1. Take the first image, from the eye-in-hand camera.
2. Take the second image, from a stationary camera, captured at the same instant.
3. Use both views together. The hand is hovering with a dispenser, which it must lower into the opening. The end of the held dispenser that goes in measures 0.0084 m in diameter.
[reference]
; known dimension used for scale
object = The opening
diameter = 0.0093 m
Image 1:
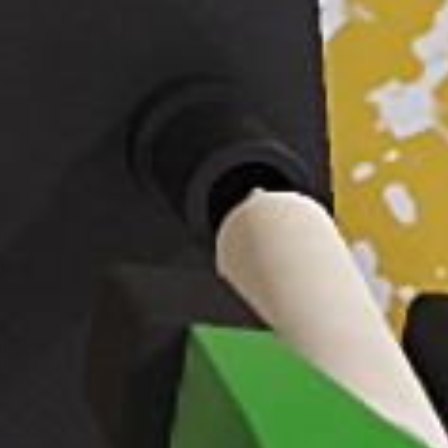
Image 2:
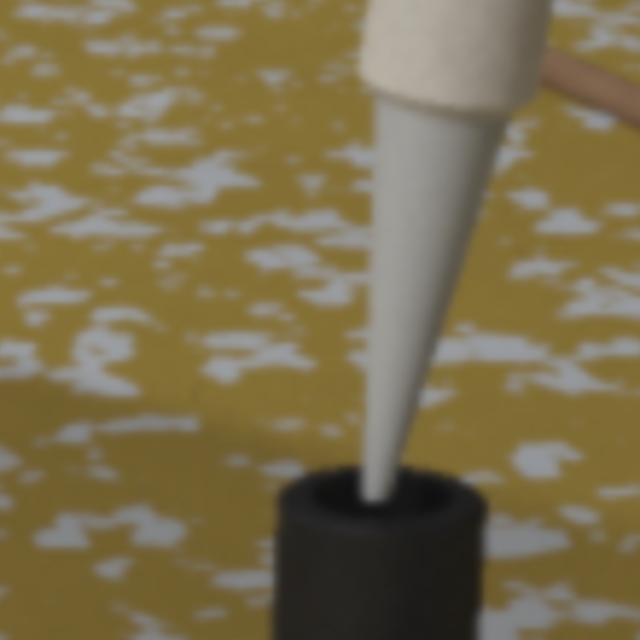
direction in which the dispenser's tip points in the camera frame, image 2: [-0.11, 0.86, 0.50]
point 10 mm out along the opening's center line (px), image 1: (269, 225)
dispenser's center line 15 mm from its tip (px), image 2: (415, 267)
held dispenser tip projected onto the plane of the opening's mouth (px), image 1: (256, 196)

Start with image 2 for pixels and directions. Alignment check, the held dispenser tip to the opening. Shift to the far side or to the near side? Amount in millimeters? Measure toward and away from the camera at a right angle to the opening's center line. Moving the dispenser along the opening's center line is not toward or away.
1 mm to the far side

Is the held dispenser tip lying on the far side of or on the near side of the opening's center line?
near side
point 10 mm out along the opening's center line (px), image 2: (390, 343)
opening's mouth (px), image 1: (251, 204)
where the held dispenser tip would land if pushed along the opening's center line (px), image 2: (375, 500)
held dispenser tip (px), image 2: (375, 496)

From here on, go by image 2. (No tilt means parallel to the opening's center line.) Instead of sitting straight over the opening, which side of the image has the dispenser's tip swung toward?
Left

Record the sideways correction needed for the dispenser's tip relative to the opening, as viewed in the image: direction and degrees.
Right, 7°
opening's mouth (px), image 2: (382, 495)
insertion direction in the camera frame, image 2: [0.00, 0.88, 0.48]
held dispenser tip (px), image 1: (257, 196)

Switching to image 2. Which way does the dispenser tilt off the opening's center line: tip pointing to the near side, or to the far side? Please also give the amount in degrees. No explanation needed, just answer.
0°
